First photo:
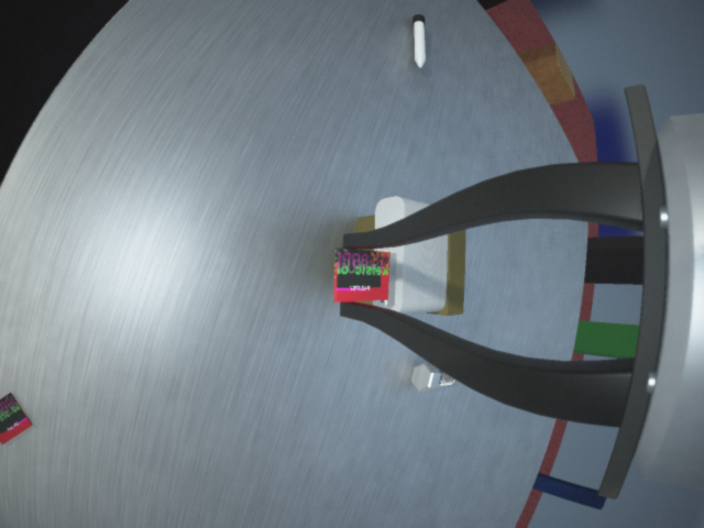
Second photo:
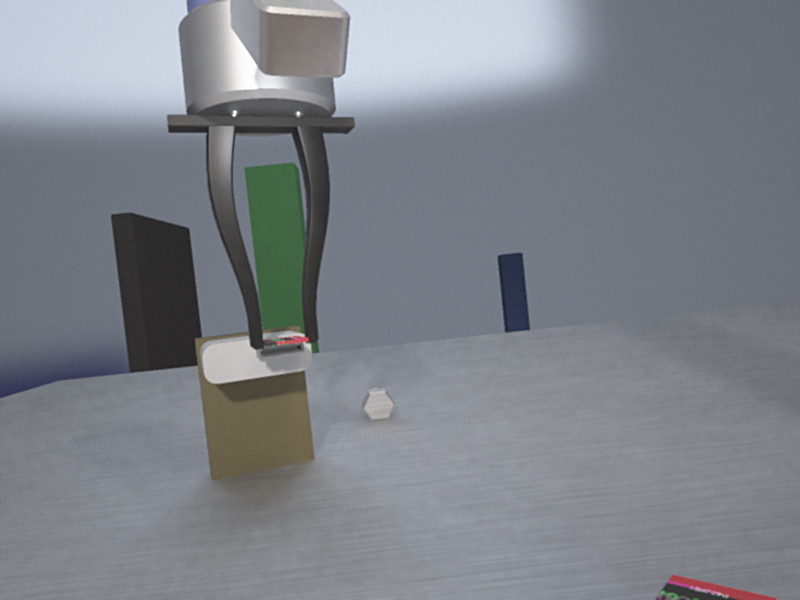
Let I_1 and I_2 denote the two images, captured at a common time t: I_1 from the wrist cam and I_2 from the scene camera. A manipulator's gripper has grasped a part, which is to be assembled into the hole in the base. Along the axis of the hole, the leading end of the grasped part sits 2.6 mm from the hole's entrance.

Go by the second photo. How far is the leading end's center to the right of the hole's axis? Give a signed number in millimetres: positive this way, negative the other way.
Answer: -2.5

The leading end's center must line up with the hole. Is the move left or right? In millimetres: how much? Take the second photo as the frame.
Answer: 2.5 mm right

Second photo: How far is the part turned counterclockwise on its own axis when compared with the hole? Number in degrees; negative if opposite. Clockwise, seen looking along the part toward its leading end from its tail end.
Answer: -1

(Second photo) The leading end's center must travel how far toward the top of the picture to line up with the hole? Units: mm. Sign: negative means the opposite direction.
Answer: -6.5

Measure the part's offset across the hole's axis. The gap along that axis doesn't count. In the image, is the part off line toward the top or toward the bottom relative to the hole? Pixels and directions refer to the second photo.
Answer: Toward the top

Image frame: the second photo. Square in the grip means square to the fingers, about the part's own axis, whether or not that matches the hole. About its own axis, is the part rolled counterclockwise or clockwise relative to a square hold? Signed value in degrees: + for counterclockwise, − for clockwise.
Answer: 0
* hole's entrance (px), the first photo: (382, 279)
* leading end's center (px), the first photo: (388, 275)
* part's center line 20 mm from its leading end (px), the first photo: (357, 275)
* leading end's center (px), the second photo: (277, 339)
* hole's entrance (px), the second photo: (281, 350)
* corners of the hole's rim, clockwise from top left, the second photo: (260, 351), (300, 345), (301, 349), (260, 355)
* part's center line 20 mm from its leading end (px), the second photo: (283, 341)
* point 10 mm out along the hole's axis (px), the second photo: (283, 351)
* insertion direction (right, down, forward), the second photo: [-0.35, 0.01, 0.94]
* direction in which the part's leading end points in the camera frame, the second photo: [-0.35, 0.02, 0.94]
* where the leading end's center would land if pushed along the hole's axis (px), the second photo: (276, 339)
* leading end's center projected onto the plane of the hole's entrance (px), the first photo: (391, 276)
